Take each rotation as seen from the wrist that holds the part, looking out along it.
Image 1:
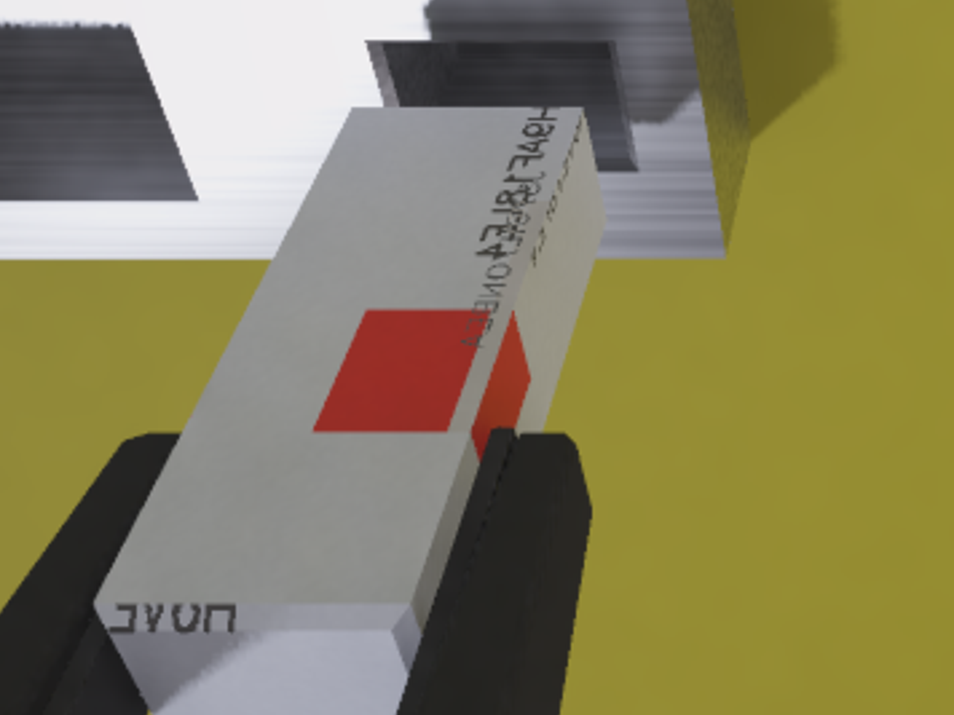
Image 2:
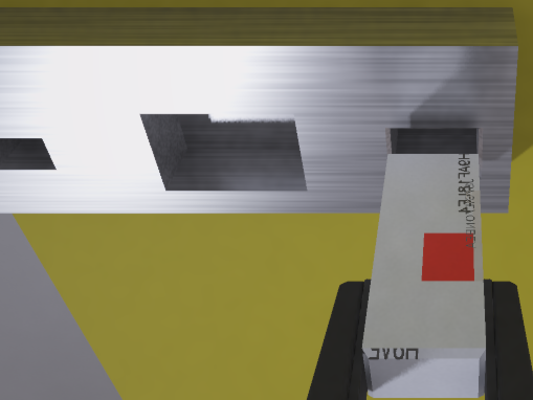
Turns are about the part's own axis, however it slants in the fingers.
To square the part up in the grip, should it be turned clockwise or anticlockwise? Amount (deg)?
0°
